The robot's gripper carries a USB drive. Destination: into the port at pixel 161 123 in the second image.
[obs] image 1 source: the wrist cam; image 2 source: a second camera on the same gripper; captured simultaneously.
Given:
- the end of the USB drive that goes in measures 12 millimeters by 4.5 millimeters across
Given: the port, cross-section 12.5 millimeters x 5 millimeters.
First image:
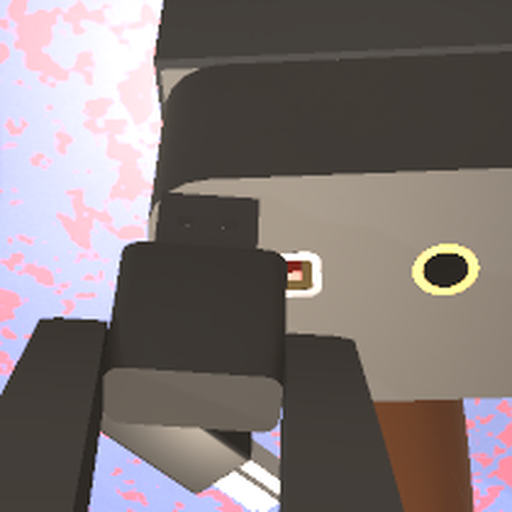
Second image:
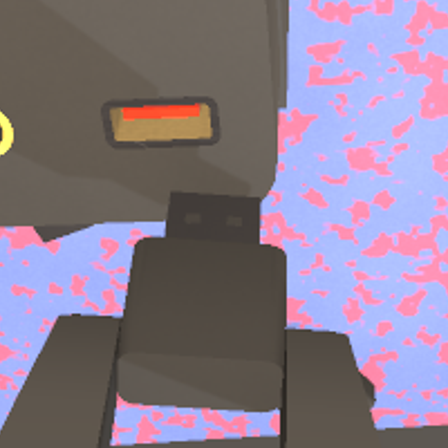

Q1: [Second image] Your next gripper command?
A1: Roll the USB drive 8° counterclockwise, as seen from its back end. Shift the USB drive 8 mm left and 11 mm towards the camera. Then guide it straight in.
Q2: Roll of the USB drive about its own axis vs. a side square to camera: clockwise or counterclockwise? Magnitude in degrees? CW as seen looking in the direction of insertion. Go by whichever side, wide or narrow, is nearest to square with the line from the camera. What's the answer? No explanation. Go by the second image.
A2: 2° counterclockwise
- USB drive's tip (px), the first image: (209, 208)
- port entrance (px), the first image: (263, 276)
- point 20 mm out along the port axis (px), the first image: (259, 385)
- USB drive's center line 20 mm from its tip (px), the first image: (199, 318)
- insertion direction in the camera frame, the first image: [0.03, -0.69, 0.72]
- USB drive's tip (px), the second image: (215, 207)
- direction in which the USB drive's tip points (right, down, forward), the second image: [0.03, -0.69, 0.72]
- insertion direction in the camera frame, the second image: [0.03, -0.69, 0.72]
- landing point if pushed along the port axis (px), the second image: (215, 200)
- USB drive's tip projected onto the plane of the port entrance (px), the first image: (210, 201)
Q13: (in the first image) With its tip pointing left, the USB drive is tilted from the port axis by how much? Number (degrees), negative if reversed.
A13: 0
